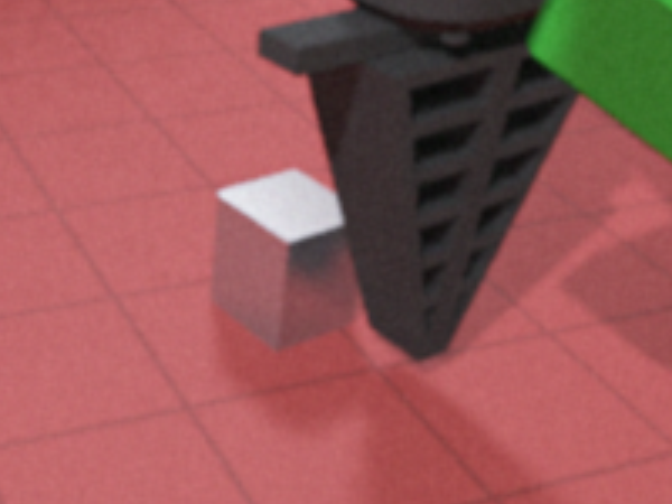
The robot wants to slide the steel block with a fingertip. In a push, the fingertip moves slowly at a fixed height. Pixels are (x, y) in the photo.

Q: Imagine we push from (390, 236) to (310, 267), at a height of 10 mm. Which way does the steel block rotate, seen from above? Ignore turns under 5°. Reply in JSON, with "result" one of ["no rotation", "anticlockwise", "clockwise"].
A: {"result": "no rotation"}
